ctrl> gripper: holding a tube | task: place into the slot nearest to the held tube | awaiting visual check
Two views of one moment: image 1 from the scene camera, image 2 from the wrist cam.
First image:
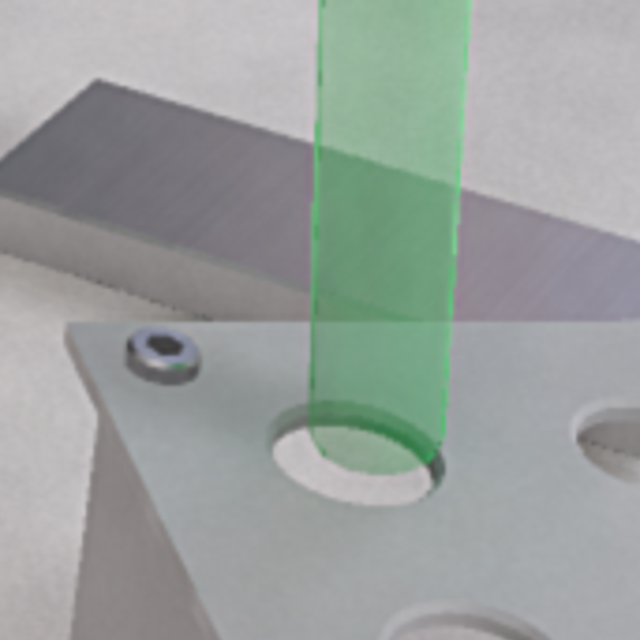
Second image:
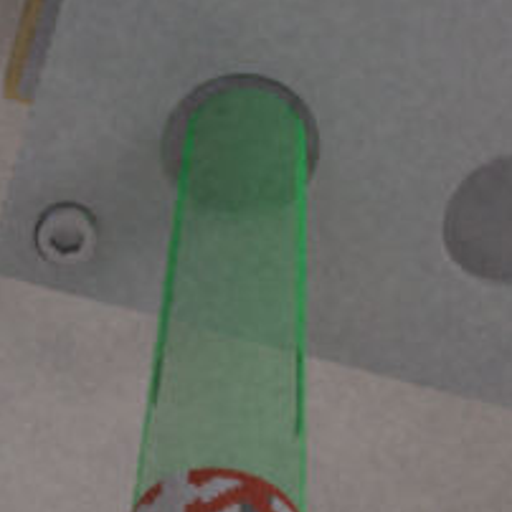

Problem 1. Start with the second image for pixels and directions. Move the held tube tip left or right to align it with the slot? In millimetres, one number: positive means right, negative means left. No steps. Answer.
-0.6
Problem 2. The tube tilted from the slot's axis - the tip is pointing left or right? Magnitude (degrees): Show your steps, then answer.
Tip at [245, 137]
30 mm back along its center line: [229, 355]
If it were straight, that would be at [277, 314]
The difference has a component of 54.4 px left
At about 16.0 px/mm, that's 54.4 / 16.0 = 3.4 mm
Its rear end leans asin(3.4 / 30) = 7° that way, so its tip points right
Answer: 7° right
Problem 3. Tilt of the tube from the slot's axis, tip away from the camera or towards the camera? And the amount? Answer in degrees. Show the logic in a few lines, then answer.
If it were straight, the tube would be seen about 22° from end-on
It's seen about 27° from end-on
Its rear end leans 27 - 22 = 5° away from the camera, so its tip points towards the camera
Answer: 5° towards
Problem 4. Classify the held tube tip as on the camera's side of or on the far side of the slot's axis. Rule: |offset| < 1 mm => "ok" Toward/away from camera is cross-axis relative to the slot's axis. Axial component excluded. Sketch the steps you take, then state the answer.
The second image: tip at [245, 137], slot at [240, 149]
The first image: tip at [376, 442], slot at [356, 452]
Let g be the gap along the axis, d the offset away from the second image's camera, and s the offset to the right in the second image
s ≈ 0.6 mm
In the second image it looks -0.9 mm out along the axis: 0.38 g + 0.93 d - 0.01 s = -0.9
In the first image it looks 1.0 mm out along the axis: 0.85 g - 0.42 d - 0.32 s = 1.0
Solving: g = 0.8 mm, d = -1.3 mm
Answer: camera's side
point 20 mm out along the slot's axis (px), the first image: [408, 193]
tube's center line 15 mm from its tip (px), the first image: [384, 245]
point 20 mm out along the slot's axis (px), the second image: [258, 258]
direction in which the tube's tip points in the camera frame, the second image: [0.08, -0.51, 0.85]
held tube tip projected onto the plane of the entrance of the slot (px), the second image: [244, 133]
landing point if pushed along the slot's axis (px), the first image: [374, 451]
